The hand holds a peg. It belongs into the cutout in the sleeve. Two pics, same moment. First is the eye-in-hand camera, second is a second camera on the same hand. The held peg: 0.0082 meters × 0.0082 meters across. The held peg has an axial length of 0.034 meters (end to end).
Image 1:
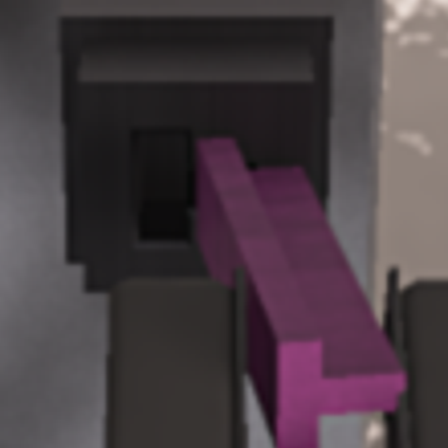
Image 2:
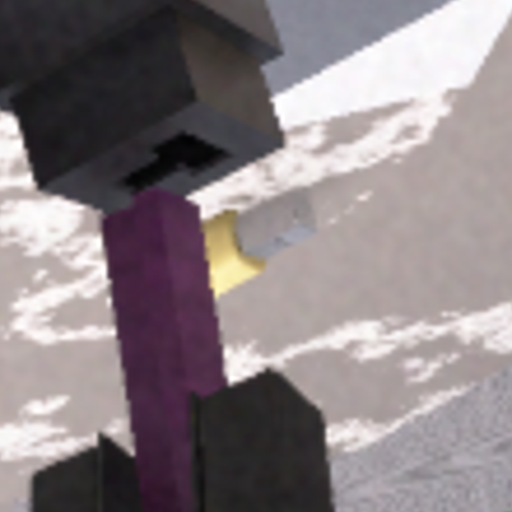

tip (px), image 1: (249, 186)
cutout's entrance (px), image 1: (196, 189)
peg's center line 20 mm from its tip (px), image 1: (298, 298)
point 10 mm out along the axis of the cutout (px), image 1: (195, 242)
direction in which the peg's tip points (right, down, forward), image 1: [-0.15, -0.43, 0.89]
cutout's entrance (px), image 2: (164, 167)
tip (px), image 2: (141, 207)
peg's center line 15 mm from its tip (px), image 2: (165, 358)
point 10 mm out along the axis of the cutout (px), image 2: (195, 262)
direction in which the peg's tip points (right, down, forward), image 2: [-0.14, -0.97, 0.18]
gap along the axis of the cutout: 2.1 mm
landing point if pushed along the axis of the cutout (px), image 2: (135, 188)
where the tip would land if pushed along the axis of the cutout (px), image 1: (248, 176)

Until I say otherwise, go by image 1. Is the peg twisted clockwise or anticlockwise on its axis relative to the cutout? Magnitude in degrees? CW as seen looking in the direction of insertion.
0°

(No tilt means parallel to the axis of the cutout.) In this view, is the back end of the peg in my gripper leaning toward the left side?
No

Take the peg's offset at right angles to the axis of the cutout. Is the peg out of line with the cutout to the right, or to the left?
right

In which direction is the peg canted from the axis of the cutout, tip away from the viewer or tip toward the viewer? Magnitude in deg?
toward, 1°

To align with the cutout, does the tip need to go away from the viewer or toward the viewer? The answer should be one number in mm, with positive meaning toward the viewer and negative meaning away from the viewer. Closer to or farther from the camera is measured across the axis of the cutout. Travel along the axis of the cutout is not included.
-1.1

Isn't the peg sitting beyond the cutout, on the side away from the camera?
No

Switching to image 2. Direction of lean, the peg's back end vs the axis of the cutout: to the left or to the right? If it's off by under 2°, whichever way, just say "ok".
left

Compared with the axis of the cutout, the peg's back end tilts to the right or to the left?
left
